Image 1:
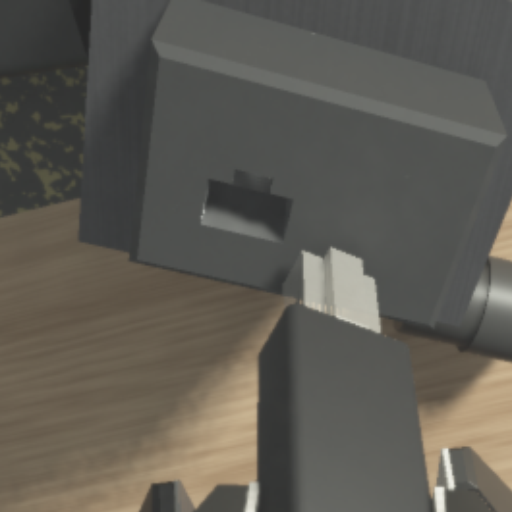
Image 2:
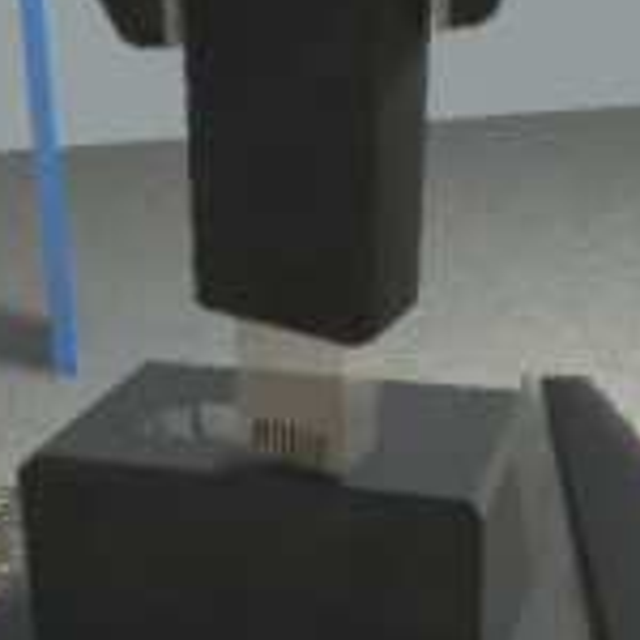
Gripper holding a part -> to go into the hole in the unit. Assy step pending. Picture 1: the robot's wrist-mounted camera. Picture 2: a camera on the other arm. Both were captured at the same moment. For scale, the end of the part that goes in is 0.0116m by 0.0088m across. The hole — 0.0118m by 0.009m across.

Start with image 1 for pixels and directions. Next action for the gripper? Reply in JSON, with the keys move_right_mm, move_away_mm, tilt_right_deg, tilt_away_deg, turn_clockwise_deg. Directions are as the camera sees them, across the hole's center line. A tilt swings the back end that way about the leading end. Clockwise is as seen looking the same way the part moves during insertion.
{"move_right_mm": -12.3, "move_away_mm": -8.6, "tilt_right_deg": -3, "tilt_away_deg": -8, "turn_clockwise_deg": -13}
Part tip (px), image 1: [328, 280]
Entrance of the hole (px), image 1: [246, 211]
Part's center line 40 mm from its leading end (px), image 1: [343, 494]
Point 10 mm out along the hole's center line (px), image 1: [241, 245]
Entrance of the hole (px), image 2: [202, 424]
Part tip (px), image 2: [306, 445]
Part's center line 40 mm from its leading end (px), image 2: [305, 32]
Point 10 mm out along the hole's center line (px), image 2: [197, 333]
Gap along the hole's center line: 2 mm
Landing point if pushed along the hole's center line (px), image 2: [306, 461]
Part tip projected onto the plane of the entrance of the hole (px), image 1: [328, 274]
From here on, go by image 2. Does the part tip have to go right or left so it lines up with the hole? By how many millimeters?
Left, 10 mm
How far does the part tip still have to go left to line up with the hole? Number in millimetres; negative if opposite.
10
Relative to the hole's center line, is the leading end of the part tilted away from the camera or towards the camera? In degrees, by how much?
Away, 9°
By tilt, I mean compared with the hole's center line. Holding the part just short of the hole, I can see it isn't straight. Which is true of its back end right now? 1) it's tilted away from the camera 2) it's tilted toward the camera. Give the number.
2
